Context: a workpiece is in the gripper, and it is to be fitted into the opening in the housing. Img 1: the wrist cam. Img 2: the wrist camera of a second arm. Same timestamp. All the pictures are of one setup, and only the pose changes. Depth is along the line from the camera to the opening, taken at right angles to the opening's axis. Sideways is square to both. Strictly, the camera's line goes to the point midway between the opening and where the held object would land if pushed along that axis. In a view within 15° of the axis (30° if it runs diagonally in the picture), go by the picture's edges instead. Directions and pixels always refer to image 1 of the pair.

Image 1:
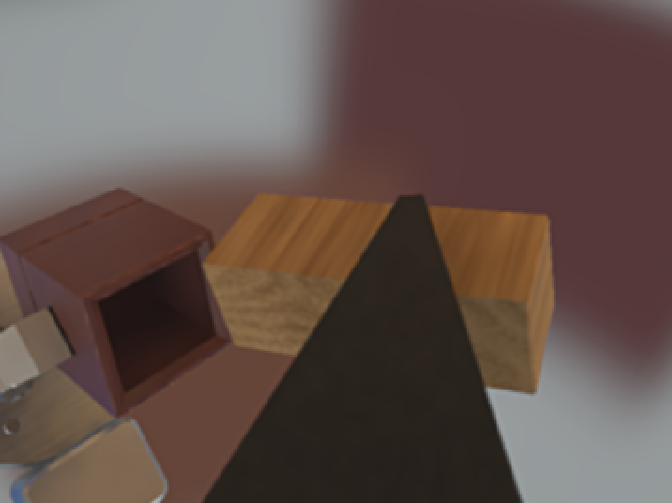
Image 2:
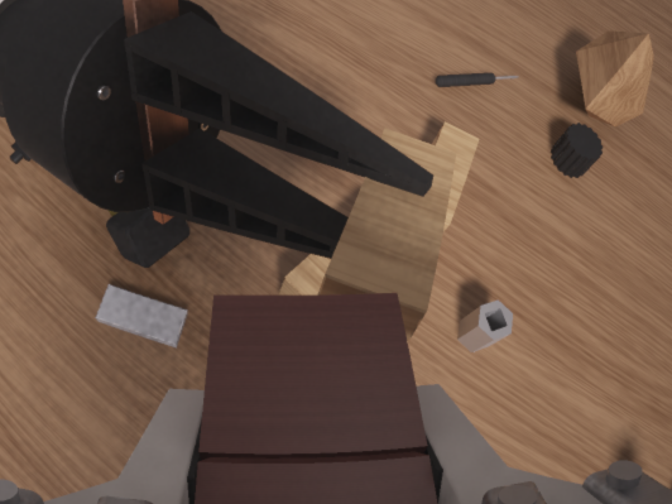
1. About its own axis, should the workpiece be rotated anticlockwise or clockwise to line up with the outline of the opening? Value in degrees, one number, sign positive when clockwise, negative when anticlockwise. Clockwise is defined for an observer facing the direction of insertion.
10

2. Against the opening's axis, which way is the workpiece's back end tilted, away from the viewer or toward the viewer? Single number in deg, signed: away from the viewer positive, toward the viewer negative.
12

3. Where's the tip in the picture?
[245, 267]

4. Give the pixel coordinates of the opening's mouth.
[166, 322]

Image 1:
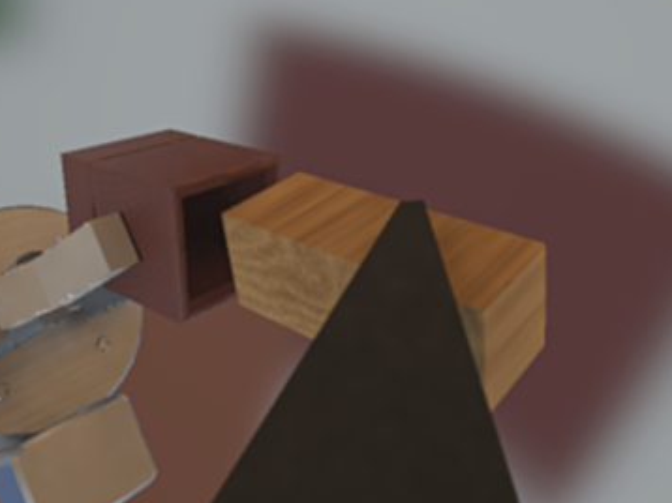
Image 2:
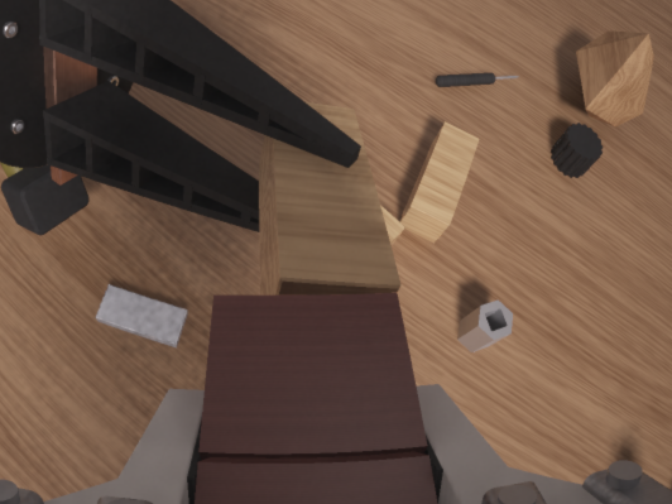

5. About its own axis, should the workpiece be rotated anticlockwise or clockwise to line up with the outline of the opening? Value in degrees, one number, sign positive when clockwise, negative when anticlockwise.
9

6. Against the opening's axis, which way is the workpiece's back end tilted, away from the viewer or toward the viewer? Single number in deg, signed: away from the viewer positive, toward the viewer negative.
-1

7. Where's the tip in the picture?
[268, 235]

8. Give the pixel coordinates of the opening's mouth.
[234, 235]

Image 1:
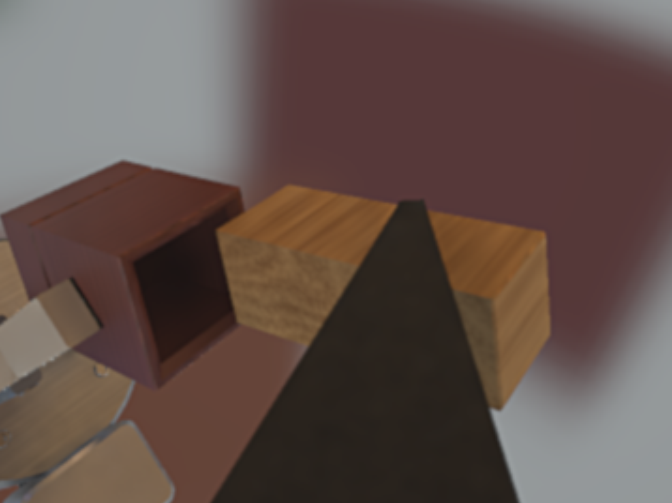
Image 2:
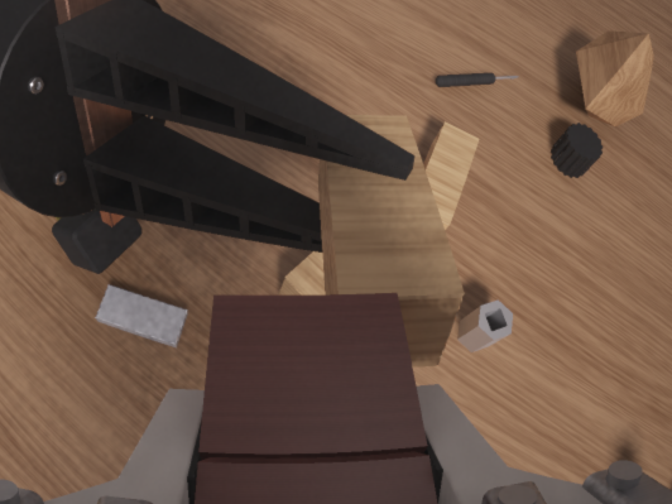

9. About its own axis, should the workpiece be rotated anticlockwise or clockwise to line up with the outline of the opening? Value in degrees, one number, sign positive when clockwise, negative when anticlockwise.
0

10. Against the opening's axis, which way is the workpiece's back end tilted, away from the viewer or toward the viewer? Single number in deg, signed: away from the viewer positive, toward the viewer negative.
1

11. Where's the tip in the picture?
[262, 251]

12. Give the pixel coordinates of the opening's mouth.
[200, 285]

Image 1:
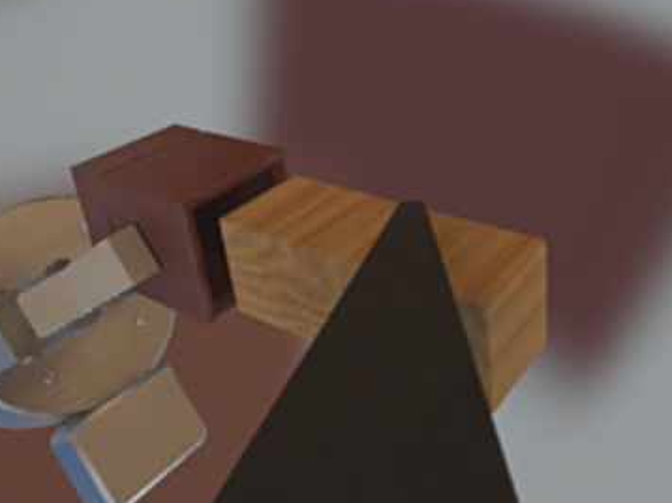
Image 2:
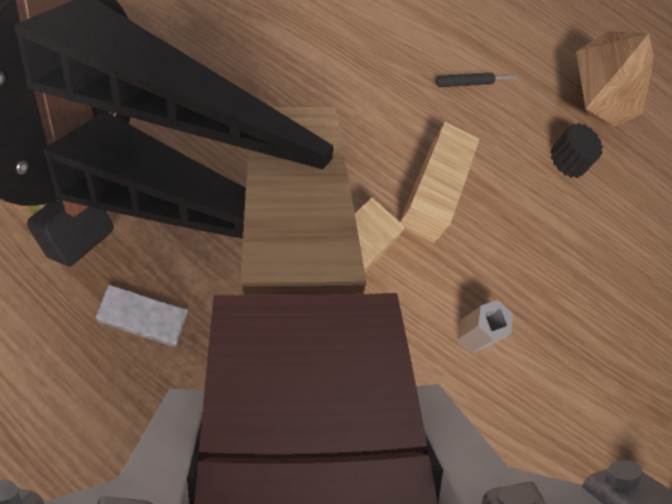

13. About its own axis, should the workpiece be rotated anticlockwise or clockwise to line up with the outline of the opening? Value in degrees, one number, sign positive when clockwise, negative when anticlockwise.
0

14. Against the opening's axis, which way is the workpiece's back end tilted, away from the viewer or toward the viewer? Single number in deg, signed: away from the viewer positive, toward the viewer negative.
0

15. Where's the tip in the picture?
[266, 240]

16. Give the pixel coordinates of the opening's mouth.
[248, 234]
